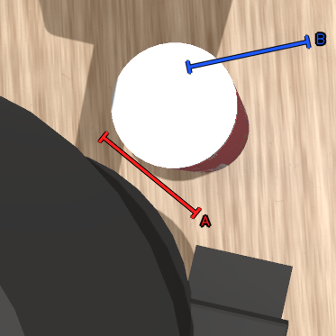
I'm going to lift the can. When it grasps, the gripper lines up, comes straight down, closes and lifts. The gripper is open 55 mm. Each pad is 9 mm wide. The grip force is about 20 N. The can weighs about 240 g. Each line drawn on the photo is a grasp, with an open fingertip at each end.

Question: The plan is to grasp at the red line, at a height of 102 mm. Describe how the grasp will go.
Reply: It slips out as the fingers close.
